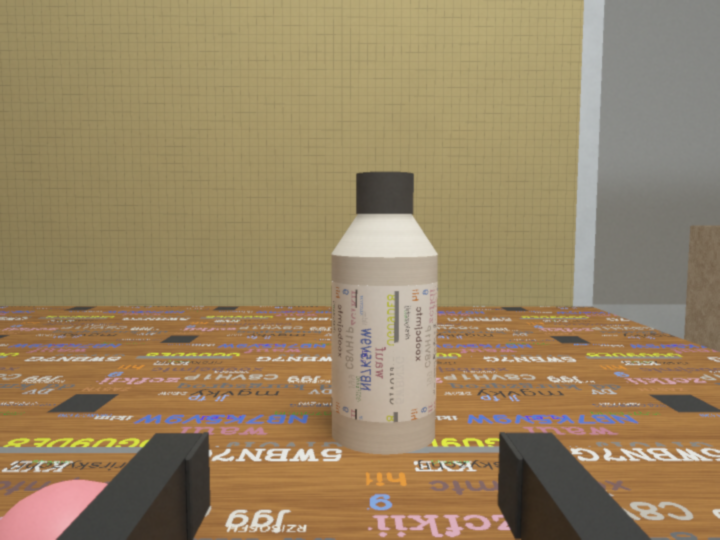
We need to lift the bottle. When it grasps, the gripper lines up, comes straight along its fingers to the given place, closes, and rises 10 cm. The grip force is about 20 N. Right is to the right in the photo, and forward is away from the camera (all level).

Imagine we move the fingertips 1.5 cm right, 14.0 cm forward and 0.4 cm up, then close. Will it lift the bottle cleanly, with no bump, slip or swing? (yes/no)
yes

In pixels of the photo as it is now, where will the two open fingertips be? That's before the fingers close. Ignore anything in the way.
(319, 331) and (457, 331)

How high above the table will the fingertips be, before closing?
5.3 cm
